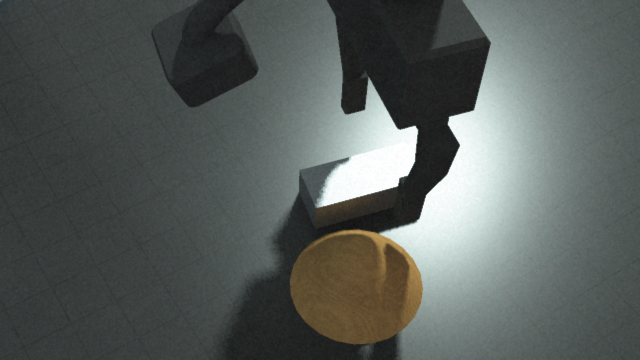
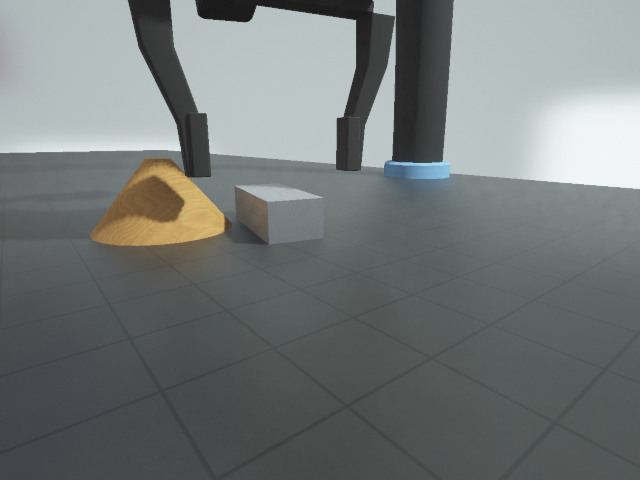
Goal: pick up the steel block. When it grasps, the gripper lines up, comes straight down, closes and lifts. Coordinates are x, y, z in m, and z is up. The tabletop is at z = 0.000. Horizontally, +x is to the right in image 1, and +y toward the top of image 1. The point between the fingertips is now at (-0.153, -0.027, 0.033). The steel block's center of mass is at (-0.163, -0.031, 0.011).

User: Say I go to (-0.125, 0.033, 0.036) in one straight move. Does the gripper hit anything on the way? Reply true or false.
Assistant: false
